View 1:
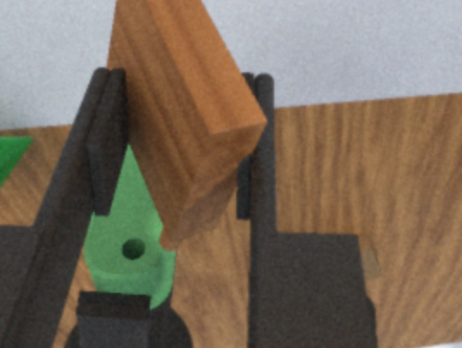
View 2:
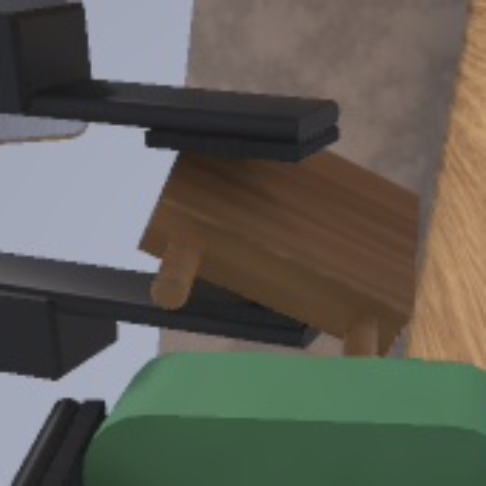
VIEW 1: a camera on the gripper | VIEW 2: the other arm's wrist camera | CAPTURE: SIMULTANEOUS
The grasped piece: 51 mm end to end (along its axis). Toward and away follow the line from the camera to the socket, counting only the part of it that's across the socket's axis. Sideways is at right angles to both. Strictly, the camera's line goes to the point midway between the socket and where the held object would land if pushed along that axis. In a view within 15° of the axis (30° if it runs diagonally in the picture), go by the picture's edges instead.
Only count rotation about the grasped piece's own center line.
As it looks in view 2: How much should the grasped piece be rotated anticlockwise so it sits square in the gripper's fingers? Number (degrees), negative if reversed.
27
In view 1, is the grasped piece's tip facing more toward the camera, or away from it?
Away
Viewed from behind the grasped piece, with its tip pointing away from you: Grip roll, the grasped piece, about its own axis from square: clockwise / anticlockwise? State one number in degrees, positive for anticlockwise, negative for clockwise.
27
